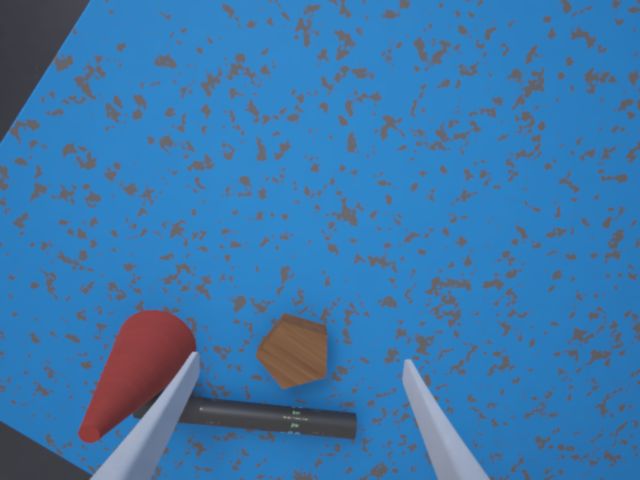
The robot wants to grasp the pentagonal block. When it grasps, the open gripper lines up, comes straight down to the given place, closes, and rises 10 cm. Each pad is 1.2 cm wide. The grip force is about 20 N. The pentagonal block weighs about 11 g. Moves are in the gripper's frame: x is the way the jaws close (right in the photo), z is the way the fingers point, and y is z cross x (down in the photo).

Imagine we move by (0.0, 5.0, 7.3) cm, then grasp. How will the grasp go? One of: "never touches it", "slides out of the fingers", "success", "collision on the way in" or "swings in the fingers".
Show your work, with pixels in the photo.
Open fingertips: (235, 368) and (368, 372)
Their height above the table: 0.7 cm
Way in: clear.
The fingers overlap it by 0.6 cm from their tips.
Width at the pads: 3.6 cm
Once gripped, the pads press on it about 20° from head-on.
Weight: about 11 g
Center of mass: (295, 350), 1.3 cm horizontally from the middle of where it's gripped
The pads can hold that.
Answer: success
